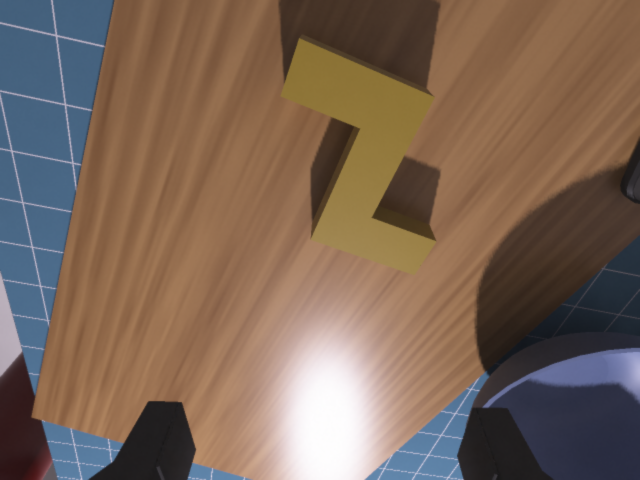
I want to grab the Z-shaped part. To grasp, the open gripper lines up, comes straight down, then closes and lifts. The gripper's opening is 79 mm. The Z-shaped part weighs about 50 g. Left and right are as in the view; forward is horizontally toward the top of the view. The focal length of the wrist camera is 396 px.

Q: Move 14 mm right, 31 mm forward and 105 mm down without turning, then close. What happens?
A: It's held firmly, and lifts cleanly.
